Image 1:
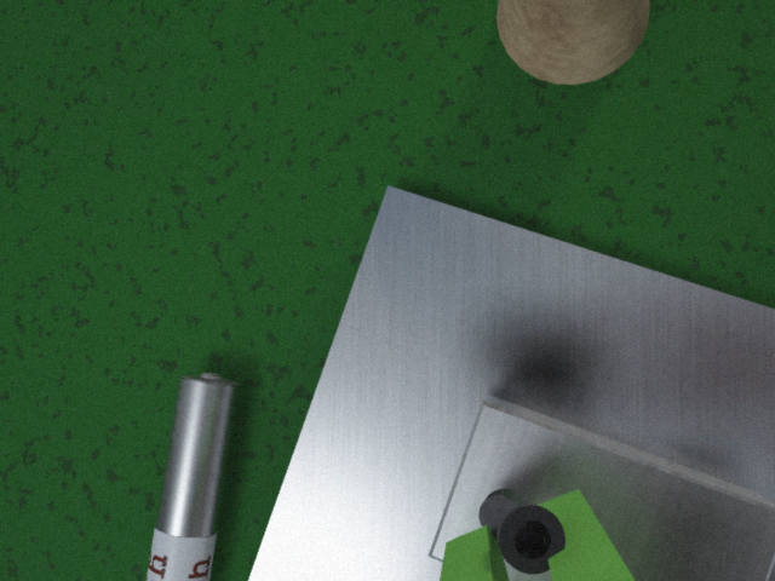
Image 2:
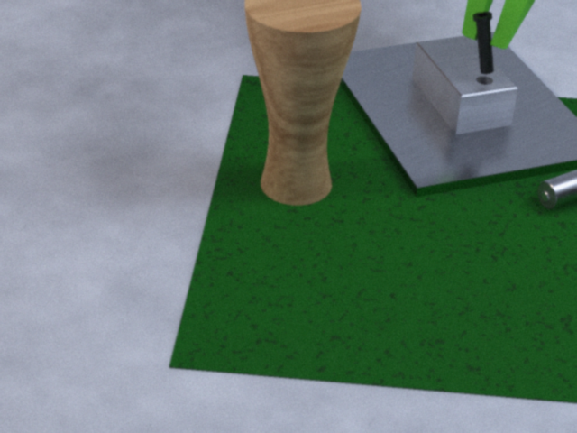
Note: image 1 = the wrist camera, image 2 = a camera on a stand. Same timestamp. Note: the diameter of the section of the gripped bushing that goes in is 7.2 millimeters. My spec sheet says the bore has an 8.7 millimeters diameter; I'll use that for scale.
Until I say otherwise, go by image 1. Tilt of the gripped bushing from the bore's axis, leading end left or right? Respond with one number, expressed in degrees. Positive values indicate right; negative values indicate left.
-11.6

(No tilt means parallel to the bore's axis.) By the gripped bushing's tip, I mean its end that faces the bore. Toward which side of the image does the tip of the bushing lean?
Left

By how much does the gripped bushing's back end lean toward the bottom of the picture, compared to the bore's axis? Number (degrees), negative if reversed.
-5.1

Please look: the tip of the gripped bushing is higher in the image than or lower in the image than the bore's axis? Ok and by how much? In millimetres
0.5 mm higher

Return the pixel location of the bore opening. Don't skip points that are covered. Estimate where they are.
(505, 511)

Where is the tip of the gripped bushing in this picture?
(497, 515)

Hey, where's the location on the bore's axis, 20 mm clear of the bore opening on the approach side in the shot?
(501, 535)

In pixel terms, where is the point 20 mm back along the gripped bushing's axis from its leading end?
(518, 529)

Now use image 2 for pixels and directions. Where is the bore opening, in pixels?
(484, 80)

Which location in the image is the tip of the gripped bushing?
(487, 71)

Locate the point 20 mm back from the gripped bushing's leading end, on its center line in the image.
(484, 35)

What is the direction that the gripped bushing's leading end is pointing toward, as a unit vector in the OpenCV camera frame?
[0.17, 0.84, 0.52]

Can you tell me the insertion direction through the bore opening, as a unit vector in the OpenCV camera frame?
[-0.02, 0.79, 0.61]

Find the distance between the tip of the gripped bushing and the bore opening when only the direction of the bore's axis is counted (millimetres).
6.1

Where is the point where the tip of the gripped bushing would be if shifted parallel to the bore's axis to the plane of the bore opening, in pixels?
(485, 81)

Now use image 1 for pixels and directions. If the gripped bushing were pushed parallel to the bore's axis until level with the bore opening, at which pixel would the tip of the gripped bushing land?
(499, 508)

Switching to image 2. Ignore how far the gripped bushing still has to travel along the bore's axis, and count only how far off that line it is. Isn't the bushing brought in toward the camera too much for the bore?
Yes

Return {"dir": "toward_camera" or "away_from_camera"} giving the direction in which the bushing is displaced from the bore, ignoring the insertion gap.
{"dir": "toward_camera"}

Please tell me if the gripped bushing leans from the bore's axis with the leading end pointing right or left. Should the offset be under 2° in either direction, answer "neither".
Right

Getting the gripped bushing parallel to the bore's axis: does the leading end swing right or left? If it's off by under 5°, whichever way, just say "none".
Left
